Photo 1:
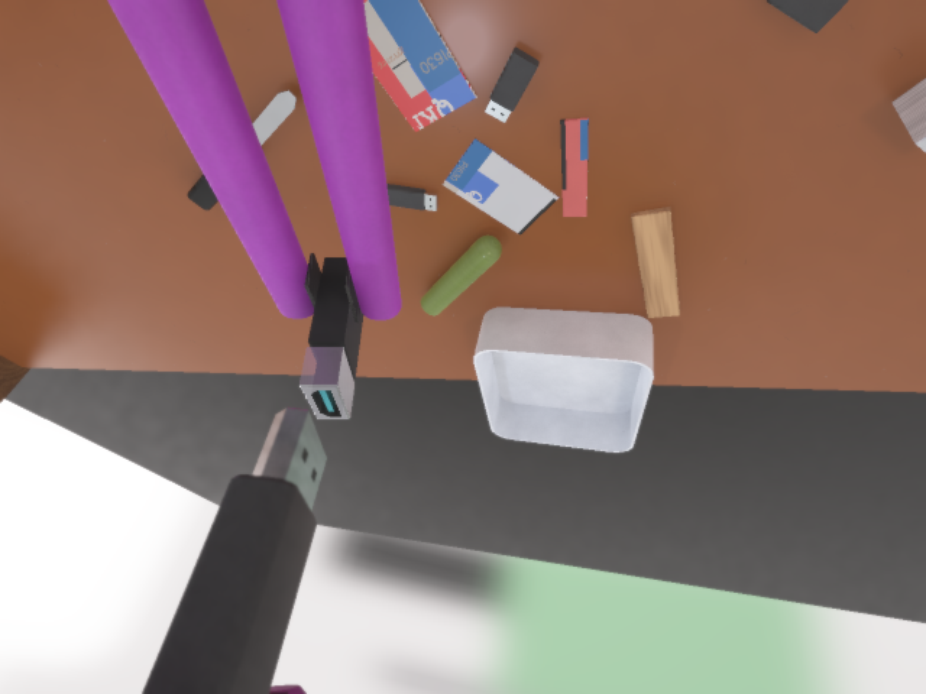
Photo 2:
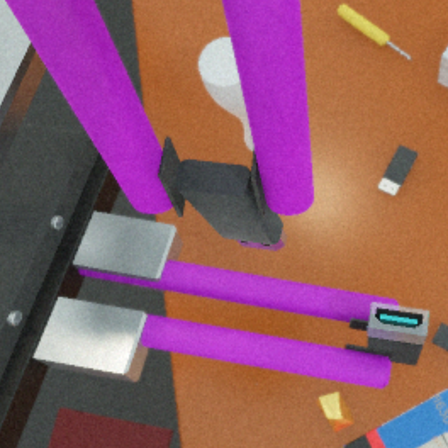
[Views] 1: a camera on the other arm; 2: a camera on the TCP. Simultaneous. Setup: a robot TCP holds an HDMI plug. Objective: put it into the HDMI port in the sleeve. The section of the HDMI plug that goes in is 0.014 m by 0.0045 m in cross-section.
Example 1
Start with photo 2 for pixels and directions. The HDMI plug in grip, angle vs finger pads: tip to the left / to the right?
Right
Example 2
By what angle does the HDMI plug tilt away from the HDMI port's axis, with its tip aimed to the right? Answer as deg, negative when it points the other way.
+6
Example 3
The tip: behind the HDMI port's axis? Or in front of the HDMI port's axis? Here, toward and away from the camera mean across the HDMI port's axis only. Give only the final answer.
Behind
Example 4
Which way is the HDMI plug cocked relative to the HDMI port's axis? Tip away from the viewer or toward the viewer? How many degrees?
5° away
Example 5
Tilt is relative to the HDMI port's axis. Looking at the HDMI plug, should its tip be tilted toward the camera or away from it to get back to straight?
toward
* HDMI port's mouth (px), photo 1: [326, 404]
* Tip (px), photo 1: [302, 432]
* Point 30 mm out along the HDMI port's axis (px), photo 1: [303, 543]
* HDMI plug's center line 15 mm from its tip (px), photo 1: [261, 552]
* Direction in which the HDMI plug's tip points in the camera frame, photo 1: [0.10, -0.79, 0.60]
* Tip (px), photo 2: [261, 241]
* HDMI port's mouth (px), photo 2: [398, 318]
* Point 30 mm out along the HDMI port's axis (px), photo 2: [405, 280]
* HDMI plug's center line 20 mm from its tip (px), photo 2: [238, 212]
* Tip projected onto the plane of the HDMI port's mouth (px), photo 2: [273, 274]
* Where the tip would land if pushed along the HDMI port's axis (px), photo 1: [327, 294]
